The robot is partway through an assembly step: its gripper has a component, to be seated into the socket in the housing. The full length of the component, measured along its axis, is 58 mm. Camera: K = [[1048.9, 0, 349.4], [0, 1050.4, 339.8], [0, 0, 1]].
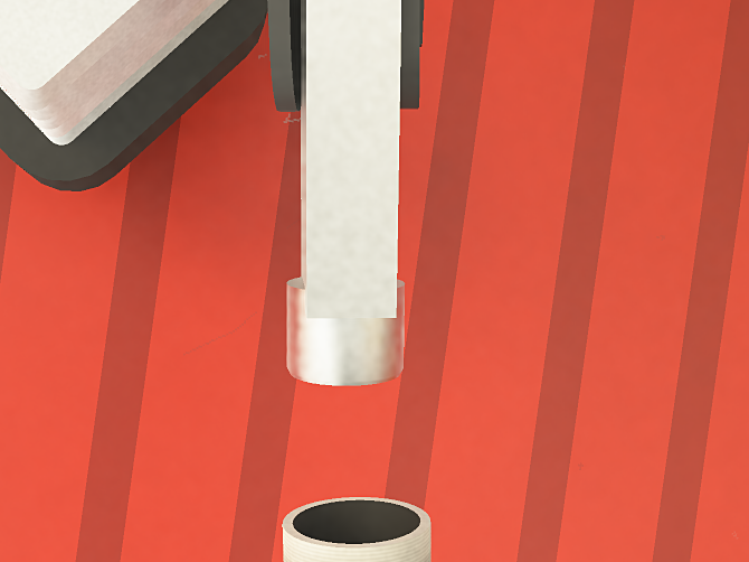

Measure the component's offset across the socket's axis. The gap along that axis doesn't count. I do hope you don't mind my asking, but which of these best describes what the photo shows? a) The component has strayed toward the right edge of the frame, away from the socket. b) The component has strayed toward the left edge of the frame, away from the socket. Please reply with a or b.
b

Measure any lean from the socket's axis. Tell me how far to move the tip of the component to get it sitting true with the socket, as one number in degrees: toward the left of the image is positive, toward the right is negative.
-2°

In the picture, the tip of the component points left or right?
left

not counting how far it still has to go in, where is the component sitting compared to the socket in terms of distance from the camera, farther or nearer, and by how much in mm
farther, 11 mm

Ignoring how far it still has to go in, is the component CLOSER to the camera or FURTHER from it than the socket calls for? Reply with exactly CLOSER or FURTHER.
FURTHER

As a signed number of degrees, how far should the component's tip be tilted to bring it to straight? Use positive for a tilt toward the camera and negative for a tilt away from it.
+2°
